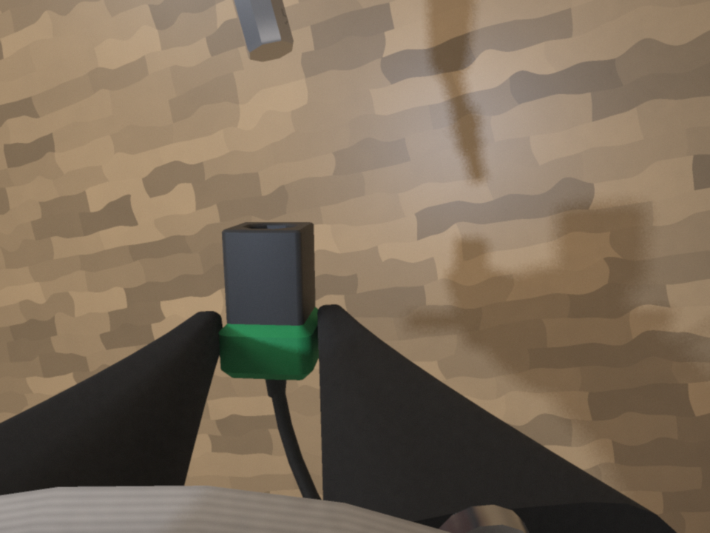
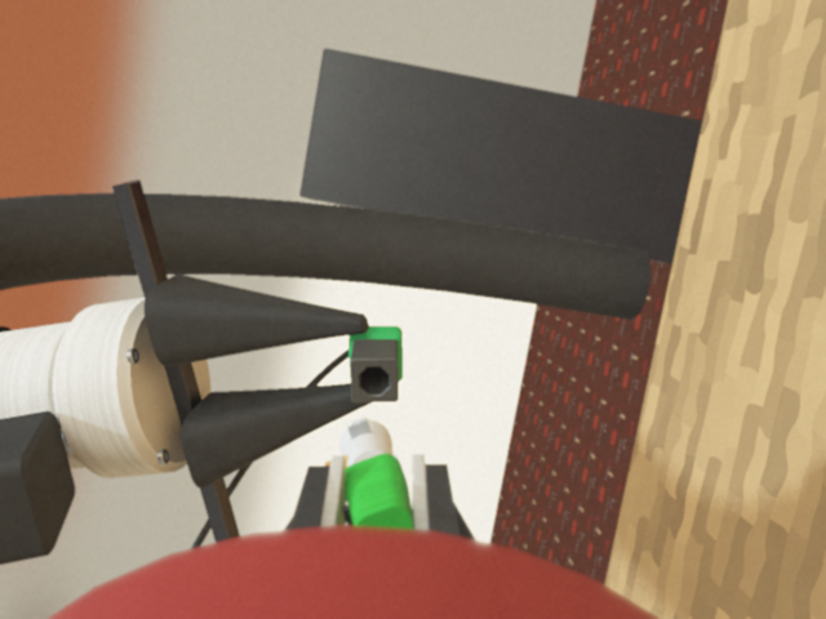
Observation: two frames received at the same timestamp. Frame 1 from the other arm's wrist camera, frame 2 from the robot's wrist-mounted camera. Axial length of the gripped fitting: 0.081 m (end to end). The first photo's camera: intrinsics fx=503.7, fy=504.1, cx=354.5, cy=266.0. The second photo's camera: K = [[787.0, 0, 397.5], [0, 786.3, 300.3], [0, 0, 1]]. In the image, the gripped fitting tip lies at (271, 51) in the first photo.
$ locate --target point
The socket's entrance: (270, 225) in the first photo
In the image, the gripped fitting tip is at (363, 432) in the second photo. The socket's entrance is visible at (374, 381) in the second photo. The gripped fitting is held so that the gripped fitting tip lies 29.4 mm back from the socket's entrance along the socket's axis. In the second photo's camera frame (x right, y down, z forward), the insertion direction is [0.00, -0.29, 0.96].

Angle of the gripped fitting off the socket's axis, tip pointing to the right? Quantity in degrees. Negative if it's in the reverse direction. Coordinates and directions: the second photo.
-4
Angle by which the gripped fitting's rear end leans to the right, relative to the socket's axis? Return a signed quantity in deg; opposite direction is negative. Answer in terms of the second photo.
4
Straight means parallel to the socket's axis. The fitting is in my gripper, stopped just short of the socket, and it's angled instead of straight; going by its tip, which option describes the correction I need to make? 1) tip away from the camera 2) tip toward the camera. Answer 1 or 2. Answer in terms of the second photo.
2
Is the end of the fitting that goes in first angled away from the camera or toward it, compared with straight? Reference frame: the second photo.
away
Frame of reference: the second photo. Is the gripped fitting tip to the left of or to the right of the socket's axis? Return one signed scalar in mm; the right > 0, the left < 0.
-1.7
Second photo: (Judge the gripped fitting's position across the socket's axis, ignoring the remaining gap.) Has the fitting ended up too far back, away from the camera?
Yes
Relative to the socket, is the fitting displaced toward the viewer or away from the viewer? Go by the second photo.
Away from the viewer
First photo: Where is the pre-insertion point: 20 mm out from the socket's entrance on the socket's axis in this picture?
(266, 111)
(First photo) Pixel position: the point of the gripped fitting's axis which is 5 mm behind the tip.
(263, 21)
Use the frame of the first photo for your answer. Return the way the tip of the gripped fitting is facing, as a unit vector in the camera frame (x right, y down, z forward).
[0.26, 0.96, 0.07]
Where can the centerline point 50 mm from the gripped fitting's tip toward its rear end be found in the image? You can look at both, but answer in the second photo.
(374, 482)
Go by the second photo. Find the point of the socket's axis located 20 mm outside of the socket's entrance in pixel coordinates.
(371, 410)
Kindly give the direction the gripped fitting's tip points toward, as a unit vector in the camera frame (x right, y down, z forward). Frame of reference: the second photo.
[-0.09, -0.03, 1.00]
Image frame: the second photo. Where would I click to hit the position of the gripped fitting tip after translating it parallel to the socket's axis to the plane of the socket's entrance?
(367, 387)
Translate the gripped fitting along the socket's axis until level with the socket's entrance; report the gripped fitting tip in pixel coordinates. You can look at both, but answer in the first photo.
(277, 227)
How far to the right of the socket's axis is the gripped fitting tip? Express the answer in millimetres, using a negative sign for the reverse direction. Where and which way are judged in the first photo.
1.2
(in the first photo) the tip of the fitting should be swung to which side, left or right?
left
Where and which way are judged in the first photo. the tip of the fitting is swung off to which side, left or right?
right
